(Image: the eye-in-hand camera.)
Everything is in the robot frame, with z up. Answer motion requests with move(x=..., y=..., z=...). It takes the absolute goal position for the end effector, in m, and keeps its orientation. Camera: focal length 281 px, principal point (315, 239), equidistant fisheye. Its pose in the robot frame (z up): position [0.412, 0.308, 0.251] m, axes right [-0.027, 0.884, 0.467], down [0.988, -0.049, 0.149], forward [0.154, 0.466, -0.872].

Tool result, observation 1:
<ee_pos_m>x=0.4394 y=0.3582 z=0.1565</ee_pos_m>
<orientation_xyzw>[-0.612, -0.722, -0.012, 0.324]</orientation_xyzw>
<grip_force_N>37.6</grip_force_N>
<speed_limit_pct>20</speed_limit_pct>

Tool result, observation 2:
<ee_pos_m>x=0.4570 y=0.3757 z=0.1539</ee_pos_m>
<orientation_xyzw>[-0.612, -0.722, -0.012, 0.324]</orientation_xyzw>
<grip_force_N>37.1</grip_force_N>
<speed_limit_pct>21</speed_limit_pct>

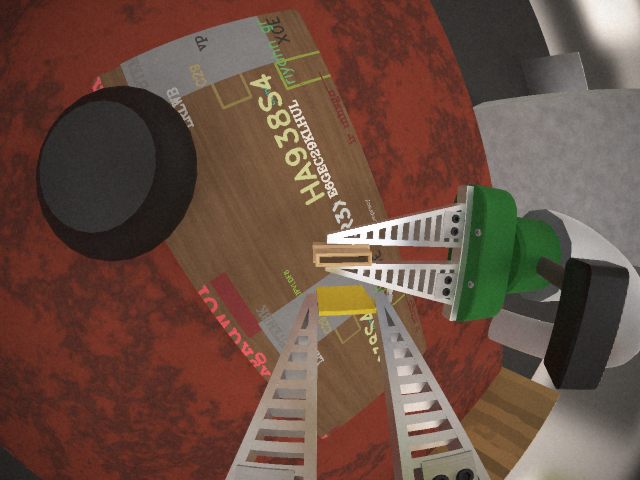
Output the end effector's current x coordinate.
0.4570 m
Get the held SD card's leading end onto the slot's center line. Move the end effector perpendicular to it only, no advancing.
move(x=0.4422, y=0.3774, z=0.1548)
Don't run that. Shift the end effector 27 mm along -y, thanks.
move(x=0.4570, y=0.3487, z=0.1539)
